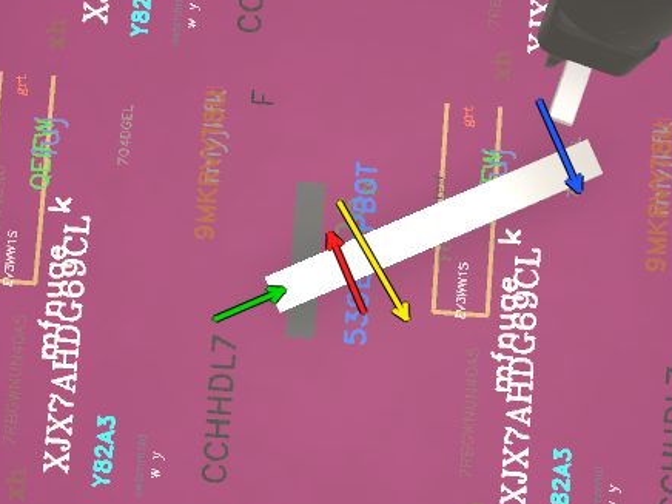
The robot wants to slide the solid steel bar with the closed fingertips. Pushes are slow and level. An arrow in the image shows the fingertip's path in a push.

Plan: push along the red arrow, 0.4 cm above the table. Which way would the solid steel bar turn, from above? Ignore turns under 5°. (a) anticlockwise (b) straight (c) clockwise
c

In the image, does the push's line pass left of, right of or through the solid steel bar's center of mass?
Left of it

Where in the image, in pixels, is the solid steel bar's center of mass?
(433, 226)

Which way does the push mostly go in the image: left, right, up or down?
up

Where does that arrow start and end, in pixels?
From (363, 311) to (330, 234)
